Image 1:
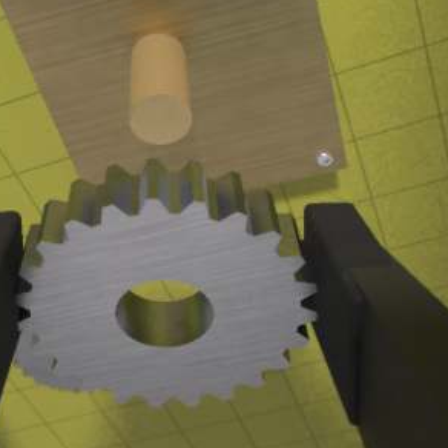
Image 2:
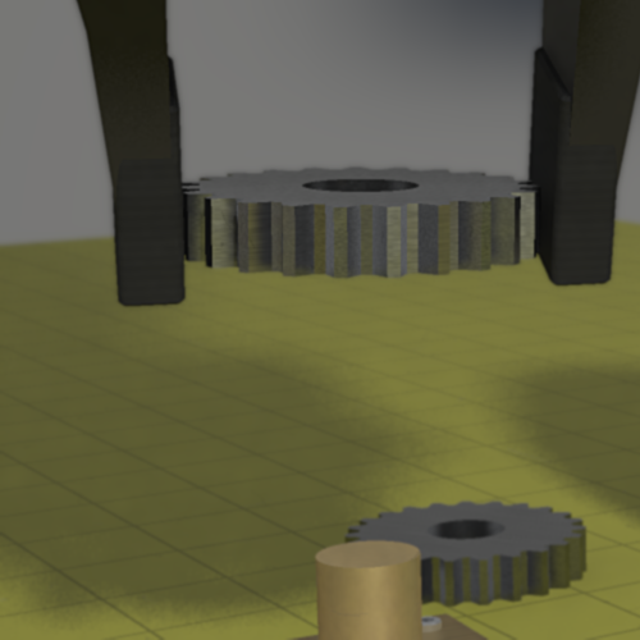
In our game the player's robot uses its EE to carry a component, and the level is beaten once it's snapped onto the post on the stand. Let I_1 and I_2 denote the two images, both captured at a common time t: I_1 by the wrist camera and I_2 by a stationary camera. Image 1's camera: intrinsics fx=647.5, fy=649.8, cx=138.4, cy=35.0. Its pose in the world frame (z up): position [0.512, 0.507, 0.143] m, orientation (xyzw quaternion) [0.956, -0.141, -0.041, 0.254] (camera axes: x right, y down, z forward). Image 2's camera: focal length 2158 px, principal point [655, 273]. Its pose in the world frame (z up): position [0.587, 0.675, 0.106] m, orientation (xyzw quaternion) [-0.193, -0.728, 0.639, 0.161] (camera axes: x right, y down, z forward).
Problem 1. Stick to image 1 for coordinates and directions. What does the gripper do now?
It's lined up and straight, so guide it straight on.
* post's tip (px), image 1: [160, 119]
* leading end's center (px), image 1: [164, 270]
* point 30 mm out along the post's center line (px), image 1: [164, 230]
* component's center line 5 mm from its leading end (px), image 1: [164, 297]
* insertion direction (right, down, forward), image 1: [0.01, -0.50, 0.87]
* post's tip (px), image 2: [367, 554]
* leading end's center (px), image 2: [361, 250]
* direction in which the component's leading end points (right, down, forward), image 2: [-0.02, 0.99, 0.15]
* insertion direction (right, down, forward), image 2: [0.01, 0.99, 0.13]
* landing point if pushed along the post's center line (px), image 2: [370, 554]
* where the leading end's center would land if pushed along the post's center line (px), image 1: [159, 119]

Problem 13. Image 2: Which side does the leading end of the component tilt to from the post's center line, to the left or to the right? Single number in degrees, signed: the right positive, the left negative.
-1
